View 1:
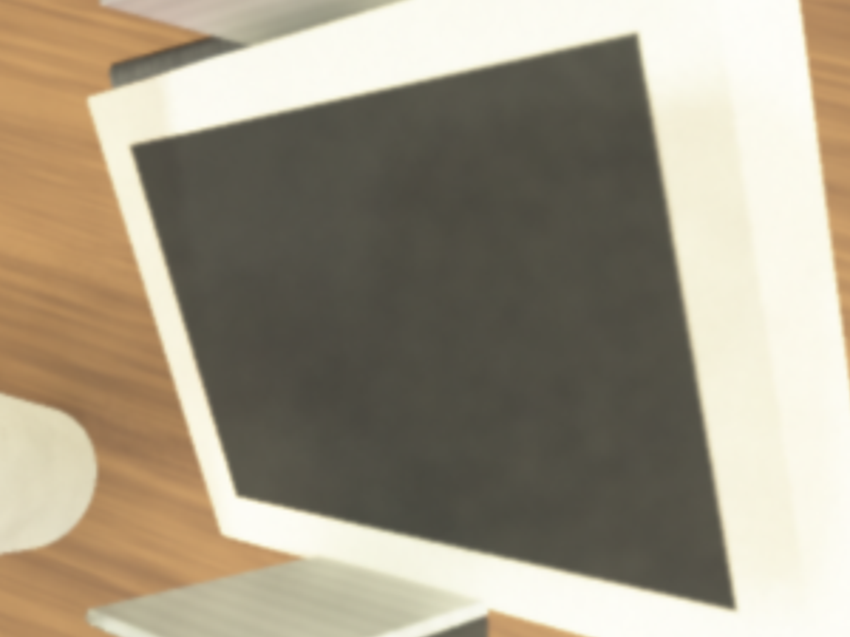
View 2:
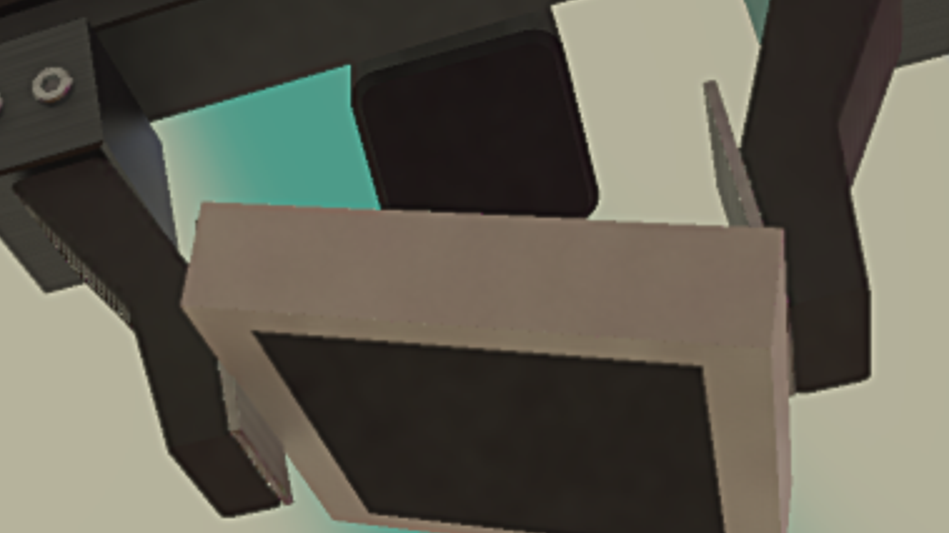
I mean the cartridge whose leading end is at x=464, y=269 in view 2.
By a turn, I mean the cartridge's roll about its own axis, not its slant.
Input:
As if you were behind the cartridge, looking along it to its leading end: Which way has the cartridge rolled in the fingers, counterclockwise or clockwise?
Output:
counterclockwise

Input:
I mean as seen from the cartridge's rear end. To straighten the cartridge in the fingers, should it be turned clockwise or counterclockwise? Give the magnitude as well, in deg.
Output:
20 degrees clockwise

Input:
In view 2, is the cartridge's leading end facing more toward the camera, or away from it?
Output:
toward
